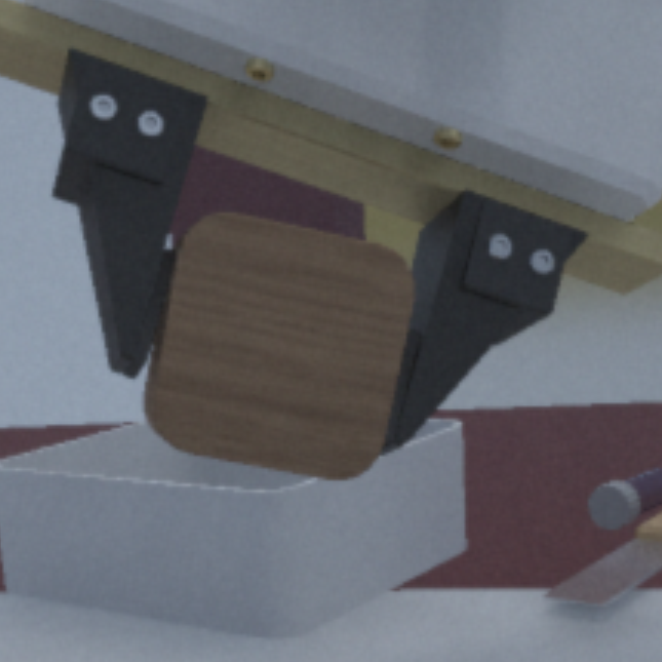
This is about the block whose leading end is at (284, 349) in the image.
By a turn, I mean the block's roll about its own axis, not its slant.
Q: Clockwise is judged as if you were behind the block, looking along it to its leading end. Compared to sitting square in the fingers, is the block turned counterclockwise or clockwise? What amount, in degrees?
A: Clockwise, 6°

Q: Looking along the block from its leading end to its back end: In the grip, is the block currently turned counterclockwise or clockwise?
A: Counterclockwise
